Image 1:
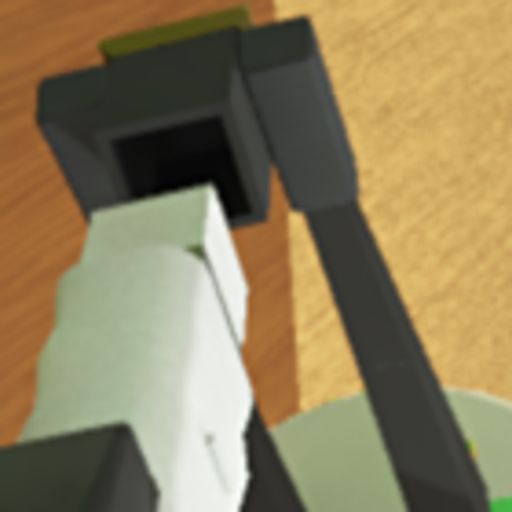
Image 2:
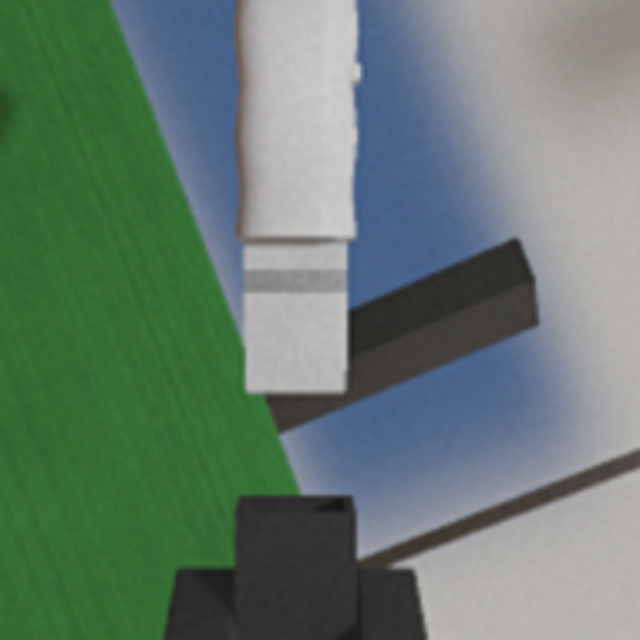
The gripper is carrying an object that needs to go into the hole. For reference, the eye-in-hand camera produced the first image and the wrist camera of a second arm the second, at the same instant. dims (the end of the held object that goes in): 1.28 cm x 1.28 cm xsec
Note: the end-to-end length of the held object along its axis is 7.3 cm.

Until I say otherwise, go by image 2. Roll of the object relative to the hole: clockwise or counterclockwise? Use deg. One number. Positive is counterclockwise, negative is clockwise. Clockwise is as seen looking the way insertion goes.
0
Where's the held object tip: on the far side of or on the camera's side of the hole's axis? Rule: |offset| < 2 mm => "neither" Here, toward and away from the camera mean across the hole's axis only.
neither
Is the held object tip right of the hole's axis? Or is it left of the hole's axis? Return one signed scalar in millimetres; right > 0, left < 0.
0.0
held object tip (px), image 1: [171, 247]
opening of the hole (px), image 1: [182, 177]
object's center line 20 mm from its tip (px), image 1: [154, 355]
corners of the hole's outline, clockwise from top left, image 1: [108, 140], [221, 113], [253, 214], [145, 238]
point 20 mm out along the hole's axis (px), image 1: [167, 270]
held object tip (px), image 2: [295, 388]
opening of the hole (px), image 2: [295, 504]
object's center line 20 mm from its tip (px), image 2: [295, 232]
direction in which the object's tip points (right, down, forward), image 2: [0.00, 0.97, 0.22]
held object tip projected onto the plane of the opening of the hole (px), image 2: [295, 504]
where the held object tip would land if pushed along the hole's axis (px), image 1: [182, 177]
